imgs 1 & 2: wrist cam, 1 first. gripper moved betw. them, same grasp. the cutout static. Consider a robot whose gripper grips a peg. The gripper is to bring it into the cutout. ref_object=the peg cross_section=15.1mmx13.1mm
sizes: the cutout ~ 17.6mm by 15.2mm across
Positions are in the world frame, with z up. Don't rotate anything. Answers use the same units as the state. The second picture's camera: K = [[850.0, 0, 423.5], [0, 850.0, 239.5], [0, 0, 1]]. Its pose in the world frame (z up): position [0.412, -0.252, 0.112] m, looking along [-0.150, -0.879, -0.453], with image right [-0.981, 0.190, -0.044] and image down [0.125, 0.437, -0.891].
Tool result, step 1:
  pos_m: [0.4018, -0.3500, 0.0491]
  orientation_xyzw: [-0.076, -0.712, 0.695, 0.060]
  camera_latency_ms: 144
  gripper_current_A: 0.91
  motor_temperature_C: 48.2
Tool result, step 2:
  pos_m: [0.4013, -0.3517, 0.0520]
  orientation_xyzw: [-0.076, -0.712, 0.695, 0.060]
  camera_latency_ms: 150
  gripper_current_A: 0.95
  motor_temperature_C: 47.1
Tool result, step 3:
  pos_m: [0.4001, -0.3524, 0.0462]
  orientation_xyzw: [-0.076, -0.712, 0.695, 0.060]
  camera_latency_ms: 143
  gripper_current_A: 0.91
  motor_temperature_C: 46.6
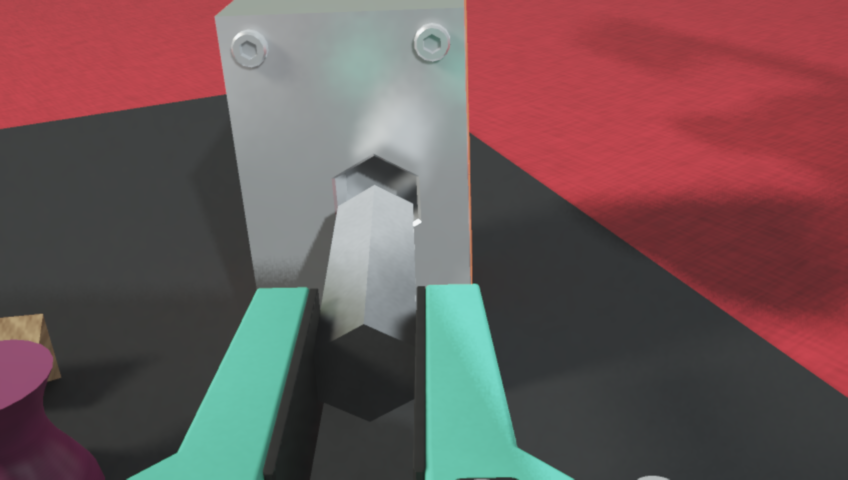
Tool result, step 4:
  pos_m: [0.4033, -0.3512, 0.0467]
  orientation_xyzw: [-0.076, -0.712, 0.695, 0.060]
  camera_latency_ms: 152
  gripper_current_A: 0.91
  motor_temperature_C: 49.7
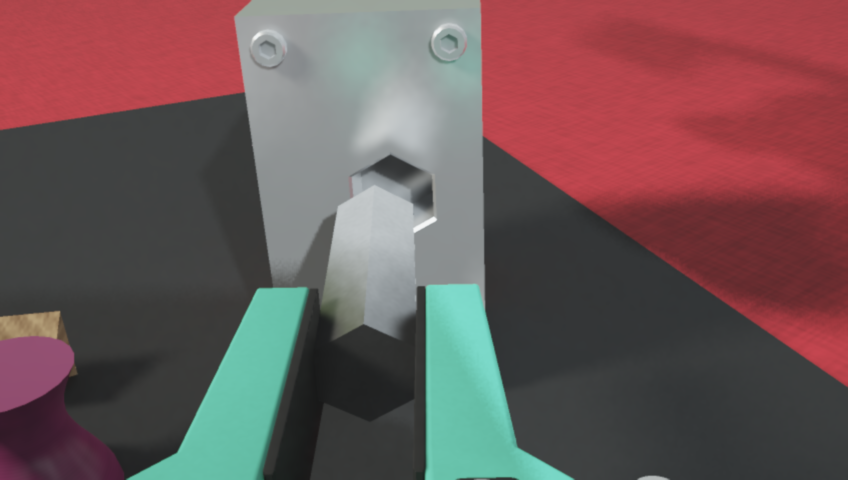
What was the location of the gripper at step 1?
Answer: [0.4018, -0.3500, 0.0491]
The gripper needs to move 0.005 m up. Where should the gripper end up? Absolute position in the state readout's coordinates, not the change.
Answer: [0.4033, -0.3512, 0.0517]
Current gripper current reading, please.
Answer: 0.91 A
